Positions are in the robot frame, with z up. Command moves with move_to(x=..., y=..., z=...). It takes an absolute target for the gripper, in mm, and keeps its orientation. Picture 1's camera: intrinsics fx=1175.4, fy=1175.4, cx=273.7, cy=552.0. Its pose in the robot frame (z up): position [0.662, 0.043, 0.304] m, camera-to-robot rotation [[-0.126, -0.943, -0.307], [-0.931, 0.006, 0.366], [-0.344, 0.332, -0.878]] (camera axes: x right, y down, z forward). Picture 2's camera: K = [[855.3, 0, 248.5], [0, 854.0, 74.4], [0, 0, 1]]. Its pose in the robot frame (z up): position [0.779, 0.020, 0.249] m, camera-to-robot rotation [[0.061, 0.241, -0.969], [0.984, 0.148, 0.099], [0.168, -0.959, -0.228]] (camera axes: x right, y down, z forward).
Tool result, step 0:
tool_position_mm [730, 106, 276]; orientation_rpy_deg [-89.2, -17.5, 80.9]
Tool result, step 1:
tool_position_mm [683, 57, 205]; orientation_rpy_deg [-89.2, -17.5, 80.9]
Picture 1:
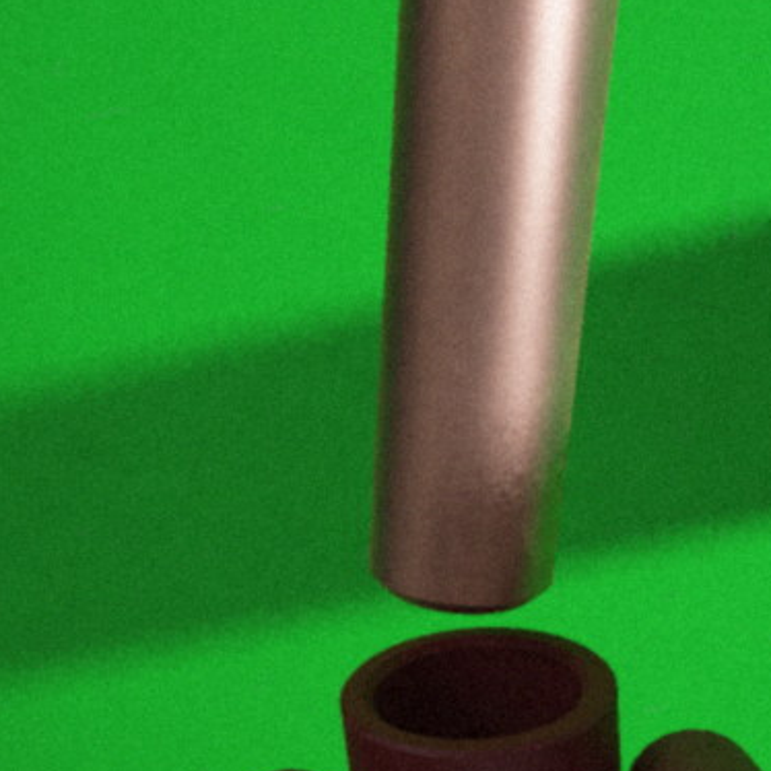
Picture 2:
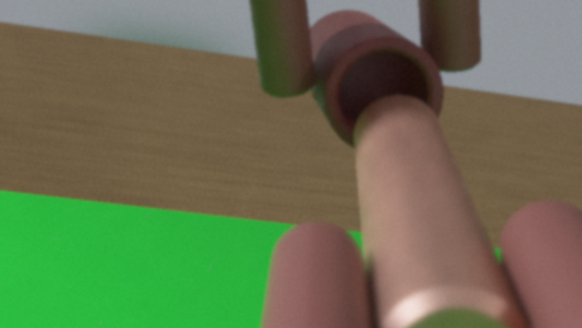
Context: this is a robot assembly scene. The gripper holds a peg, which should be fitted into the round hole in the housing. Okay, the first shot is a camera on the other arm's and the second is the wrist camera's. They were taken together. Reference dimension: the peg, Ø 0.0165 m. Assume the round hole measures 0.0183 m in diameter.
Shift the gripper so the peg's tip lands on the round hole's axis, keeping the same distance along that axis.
move_to(x=683, y=55, z=211)
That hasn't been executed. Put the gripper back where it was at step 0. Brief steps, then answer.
Now at [683, 57, 205]
Move by [47, 49, 71]
x: 683 + 47 = 730
y: 57 + 49 = 106
z: 205 + 71 = 276
Answer: move_to(x=730, y=106, z=276)
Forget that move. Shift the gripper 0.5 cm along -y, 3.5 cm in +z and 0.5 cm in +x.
move_to(x=688, y=52, z=240)
